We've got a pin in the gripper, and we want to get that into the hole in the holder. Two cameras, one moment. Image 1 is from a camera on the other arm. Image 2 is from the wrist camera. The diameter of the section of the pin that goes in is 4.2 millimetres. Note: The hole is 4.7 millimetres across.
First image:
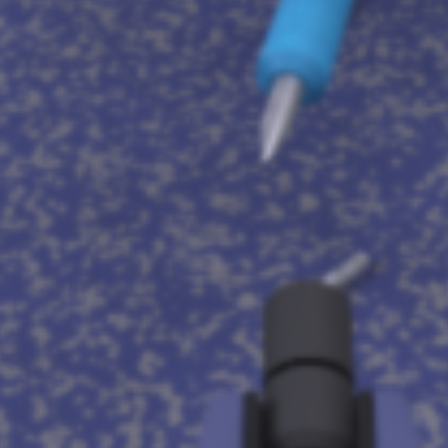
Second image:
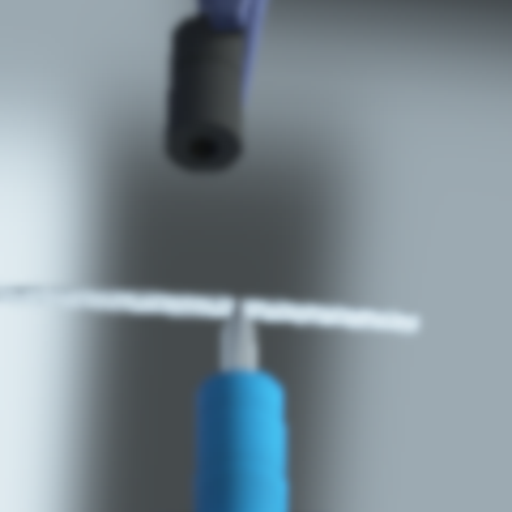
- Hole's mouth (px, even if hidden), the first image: x=307, y=310
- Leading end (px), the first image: x=264, y=161
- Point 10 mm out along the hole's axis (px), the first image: x=306, y=252
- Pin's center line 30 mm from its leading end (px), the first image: x=307, y=29
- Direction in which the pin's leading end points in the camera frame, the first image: [-0.20, 0.80, -0.57]
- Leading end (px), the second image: x=238, y=299
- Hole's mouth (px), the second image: x=203, y=148
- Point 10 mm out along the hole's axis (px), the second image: x=201, y=203
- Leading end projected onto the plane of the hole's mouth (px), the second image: x=239, y=173
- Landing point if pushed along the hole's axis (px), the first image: x=262, y=283

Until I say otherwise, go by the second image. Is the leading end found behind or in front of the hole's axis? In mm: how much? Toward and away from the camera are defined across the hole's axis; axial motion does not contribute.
Behind, 5.2 mm

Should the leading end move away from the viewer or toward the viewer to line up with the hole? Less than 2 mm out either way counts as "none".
Toward

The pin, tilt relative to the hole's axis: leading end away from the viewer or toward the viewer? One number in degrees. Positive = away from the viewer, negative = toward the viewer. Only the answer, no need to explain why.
12

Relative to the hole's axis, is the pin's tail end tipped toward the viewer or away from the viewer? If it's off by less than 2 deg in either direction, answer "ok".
Toward

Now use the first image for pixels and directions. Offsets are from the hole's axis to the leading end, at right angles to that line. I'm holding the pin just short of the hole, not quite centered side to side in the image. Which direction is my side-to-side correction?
Rightward.
